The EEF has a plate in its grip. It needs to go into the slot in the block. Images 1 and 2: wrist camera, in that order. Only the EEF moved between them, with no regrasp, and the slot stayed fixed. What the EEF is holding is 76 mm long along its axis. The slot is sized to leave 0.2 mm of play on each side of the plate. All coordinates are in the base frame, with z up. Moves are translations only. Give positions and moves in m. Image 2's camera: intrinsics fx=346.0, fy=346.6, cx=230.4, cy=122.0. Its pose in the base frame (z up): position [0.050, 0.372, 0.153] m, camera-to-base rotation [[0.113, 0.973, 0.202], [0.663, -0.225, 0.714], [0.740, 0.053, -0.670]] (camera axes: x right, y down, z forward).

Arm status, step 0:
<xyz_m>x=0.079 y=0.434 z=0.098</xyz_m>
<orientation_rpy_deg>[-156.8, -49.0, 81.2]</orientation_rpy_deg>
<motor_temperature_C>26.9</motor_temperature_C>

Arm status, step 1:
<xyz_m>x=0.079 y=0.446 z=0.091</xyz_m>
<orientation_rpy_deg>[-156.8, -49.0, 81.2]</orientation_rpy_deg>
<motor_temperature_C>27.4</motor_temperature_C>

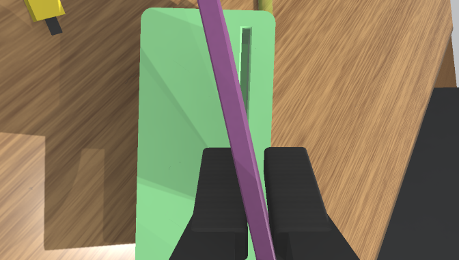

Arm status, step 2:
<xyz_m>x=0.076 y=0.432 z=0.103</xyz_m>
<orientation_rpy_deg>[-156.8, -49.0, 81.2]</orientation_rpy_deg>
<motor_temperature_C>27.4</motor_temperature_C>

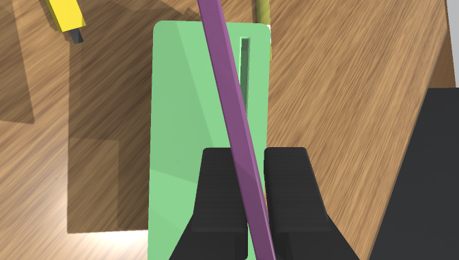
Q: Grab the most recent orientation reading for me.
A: [-156.8, -49.0, 81.2]
